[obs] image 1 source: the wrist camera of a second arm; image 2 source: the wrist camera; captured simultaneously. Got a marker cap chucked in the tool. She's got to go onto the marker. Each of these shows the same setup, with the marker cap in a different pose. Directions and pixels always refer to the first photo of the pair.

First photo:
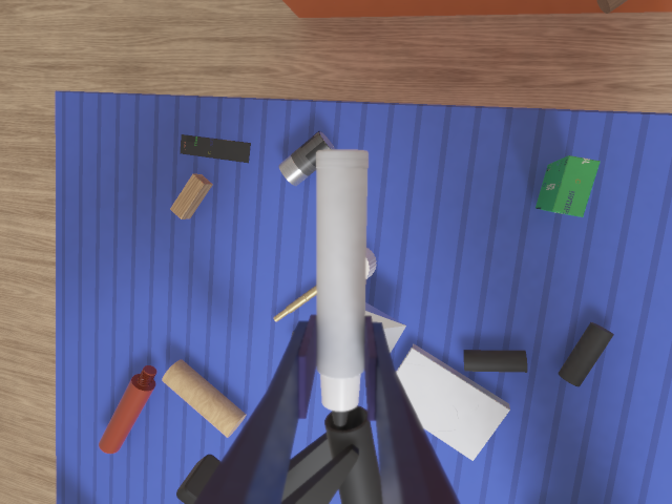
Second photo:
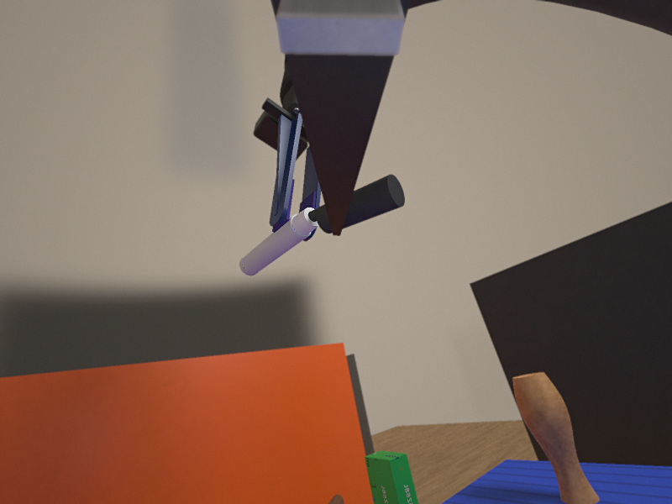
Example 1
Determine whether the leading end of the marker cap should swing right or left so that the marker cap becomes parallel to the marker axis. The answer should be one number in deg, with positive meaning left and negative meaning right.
-10.5
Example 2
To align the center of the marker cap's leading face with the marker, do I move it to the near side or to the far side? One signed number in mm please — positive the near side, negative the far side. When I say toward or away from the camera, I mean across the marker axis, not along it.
8.0
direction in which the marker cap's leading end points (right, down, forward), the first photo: [-0.18, -0.96, -0.23]

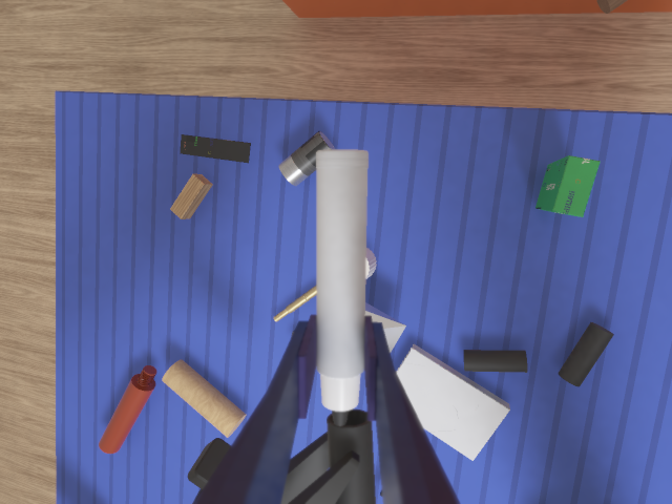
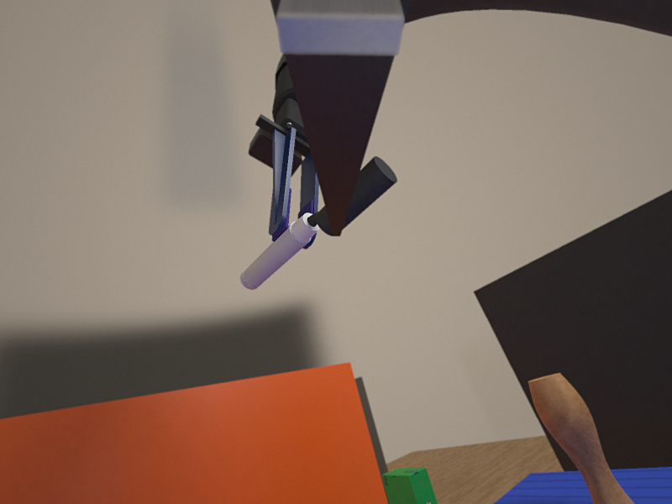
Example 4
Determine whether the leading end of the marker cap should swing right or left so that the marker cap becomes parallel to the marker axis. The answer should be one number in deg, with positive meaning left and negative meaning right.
-3.4
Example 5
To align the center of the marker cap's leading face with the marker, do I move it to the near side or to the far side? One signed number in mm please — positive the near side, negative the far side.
8.9
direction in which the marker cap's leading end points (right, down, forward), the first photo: [-0.05, -1.00, -0.04]

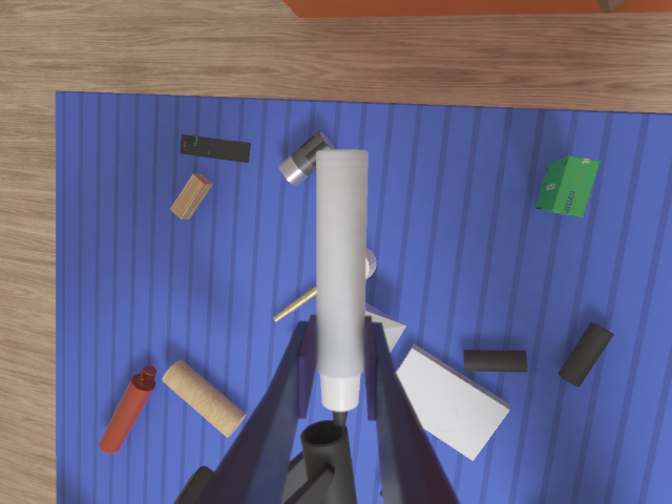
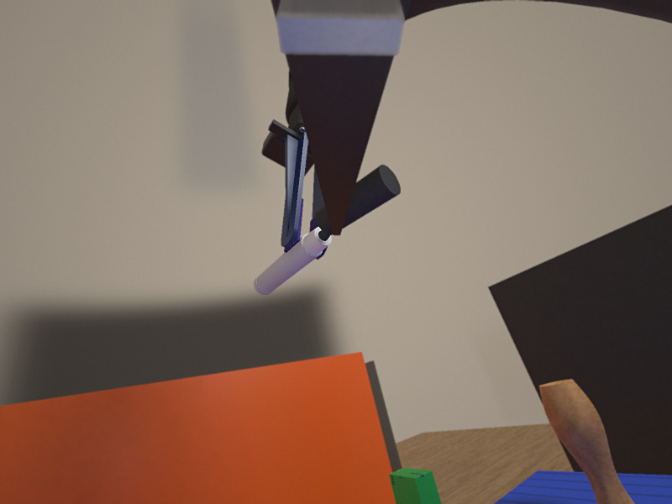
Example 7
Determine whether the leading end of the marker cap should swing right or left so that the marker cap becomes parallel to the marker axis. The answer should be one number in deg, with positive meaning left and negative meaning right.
-7.7
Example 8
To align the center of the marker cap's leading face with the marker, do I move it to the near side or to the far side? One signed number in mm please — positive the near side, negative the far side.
-0.9
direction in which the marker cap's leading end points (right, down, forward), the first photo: [-0.13, -0.98, -0.16]

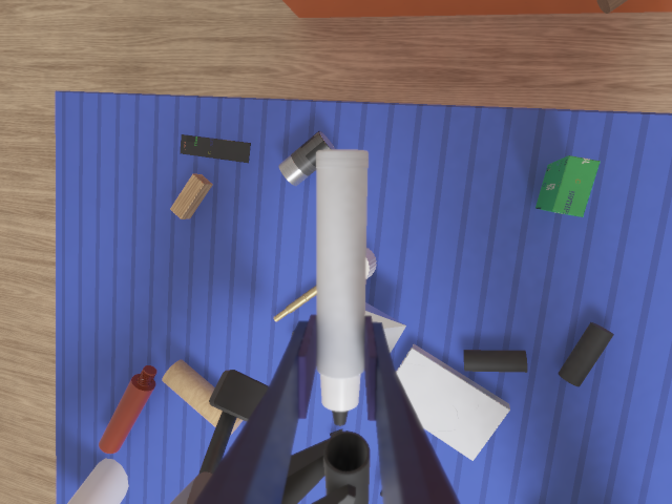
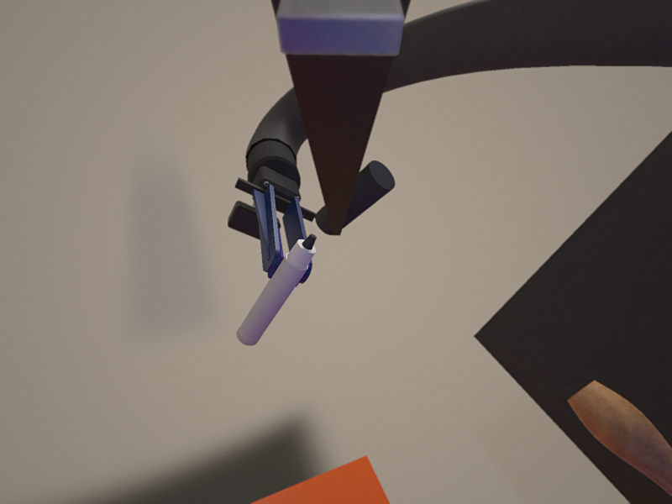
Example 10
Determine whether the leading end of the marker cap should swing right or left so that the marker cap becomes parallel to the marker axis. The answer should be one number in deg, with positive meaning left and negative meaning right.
-1.3
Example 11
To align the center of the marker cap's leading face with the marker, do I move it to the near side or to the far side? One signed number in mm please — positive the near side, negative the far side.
0.2
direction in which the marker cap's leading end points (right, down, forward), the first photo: [-0.03, -0.82, -0.57]

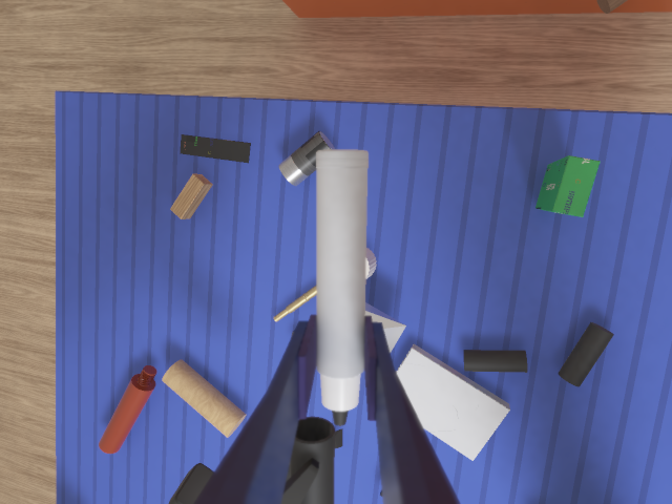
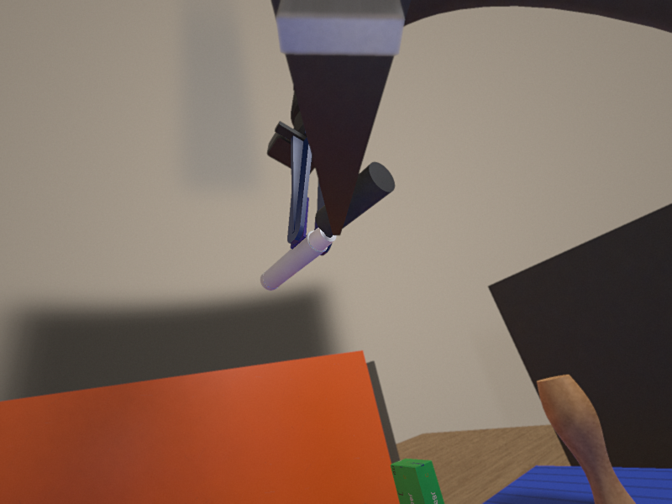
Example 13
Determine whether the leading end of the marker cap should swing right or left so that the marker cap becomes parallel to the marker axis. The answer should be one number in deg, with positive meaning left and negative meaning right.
0.1
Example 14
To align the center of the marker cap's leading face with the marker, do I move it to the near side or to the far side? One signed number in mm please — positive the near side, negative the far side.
6.5
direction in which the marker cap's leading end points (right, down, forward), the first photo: [0.01, -0.98, -0.21]

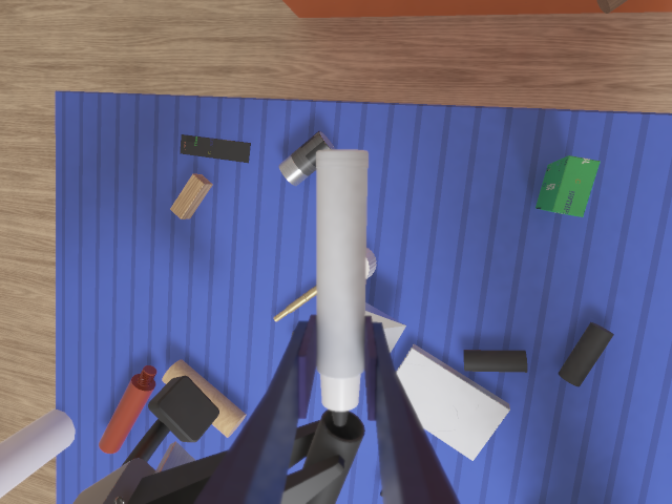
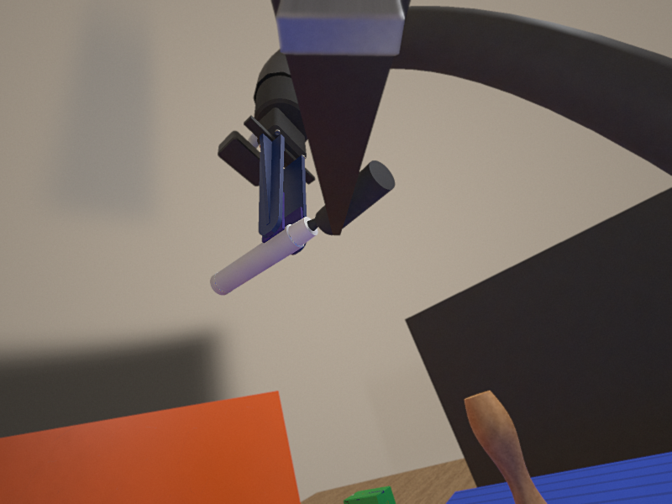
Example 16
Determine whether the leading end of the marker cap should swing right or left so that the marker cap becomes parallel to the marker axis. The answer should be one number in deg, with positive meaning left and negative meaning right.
16.9
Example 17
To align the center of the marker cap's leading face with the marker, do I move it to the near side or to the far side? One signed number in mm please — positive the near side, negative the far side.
4.7
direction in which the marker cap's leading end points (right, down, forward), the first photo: [0.29, -0.89, -0.34]
